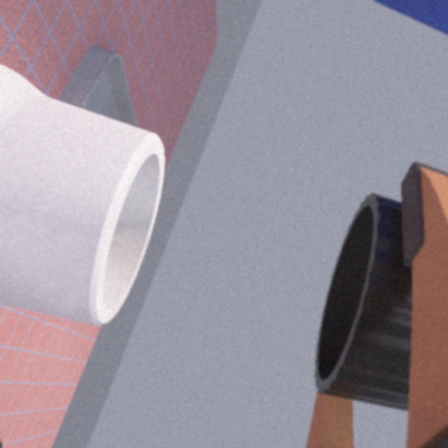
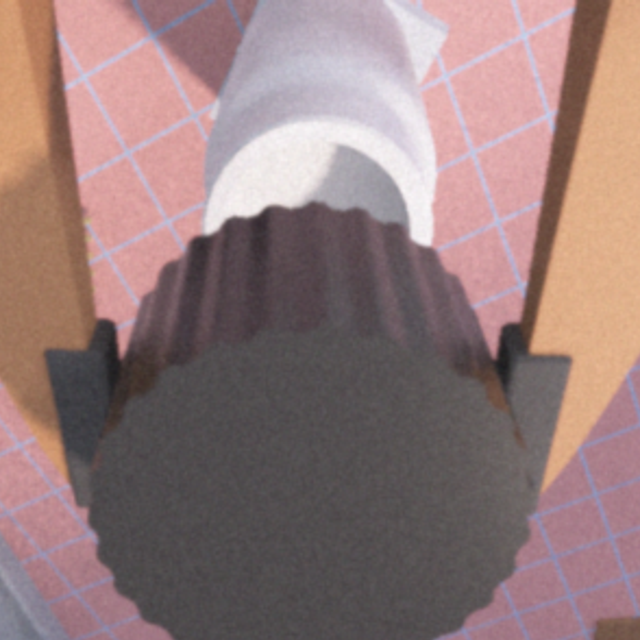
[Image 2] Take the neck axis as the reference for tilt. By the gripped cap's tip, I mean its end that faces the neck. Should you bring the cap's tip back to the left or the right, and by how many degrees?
The right, 3°
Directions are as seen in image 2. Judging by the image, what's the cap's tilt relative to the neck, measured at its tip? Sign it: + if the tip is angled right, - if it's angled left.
-3°
